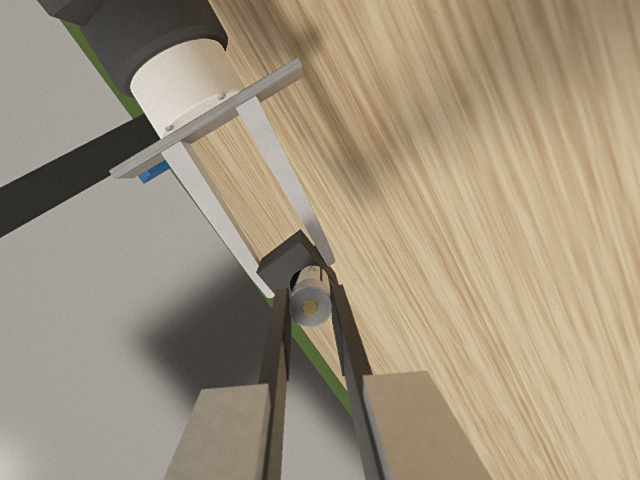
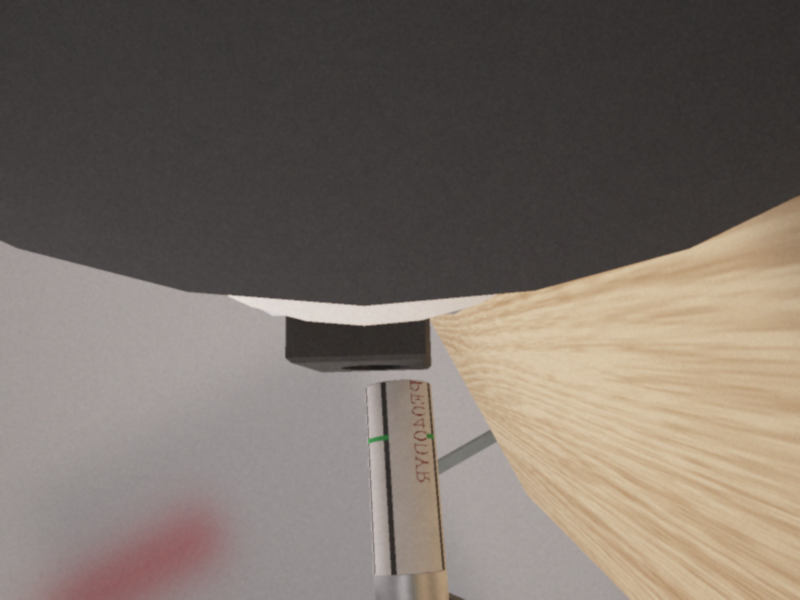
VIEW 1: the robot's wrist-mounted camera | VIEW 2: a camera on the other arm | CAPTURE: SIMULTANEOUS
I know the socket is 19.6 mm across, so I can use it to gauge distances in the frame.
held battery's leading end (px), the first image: (313, 280)
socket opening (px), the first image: (305, 284)
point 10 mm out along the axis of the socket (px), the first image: (305, 290)
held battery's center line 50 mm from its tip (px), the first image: (311, 299)
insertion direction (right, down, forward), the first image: [-0.05, -0.22, 0.97]
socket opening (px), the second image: (376, 367)
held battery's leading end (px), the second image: (398, 386)
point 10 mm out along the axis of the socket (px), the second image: (376, 403)
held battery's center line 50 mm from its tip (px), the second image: (411, 584)
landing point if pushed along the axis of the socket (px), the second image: (397, 366)
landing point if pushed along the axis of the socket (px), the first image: (312, 277)

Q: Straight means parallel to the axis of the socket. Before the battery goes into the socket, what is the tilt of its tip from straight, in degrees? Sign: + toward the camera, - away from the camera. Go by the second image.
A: -10°

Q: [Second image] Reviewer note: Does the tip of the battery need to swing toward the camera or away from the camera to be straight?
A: The tip needs to swing 10° toward the camera.

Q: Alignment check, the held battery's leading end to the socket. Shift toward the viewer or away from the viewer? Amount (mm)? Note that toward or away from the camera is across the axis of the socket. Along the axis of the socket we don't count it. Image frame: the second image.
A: away, 1 mm

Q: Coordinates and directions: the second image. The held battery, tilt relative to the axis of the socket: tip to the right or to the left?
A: left

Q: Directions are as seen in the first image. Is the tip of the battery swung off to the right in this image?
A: Yes.

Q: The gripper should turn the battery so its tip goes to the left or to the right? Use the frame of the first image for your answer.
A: So the tip goes to the left.
